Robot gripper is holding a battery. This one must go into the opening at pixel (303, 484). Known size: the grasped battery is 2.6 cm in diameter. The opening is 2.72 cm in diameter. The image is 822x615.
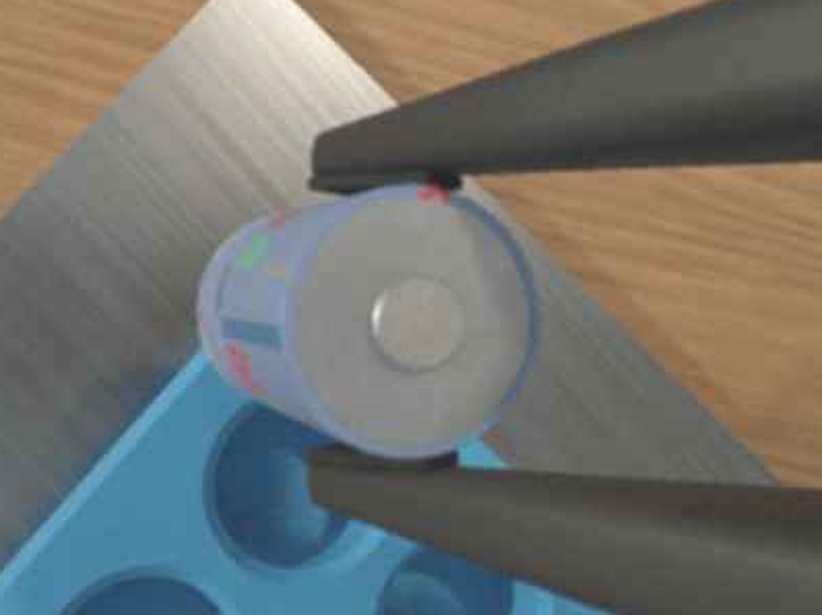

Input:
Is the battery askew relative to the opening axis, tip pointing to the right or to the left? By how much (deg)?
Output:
left, 2.2°

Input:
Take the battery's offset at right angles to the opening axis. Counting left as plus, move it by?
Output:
-6 mm

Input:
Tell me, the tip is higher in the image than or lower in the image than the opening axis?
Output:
higher

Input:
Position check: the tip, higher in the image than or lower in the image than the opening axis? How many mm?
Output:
higher, 27 mm

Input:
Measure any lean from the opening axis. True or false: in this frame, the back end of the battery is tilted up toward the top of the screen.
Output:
False

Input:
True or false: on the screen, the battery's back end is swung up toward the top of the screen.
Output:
False

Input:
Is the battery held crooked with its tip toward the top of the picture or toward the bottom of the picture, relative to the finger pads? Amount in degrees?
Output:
up, 1.6°
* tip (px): (294, 310)
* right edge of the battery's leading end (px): (386, 310)
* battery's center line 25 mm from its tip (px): (344, 315)
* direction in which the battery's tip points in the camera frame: [-0.33, -0.04, 0.94]
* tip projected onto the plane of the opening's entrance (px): (262, 311)
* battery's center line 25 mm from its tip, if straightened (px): (336, 308)
